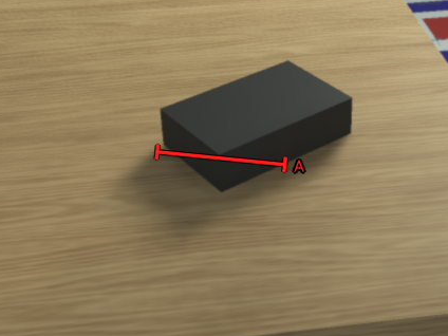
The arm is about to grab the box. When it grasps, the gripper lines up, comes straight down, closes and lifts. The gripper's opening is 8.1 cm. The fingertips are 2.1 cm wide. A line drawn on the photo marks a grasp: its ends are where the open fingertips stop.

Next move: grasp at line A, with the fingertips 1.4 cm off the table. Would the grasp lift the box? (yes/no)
no
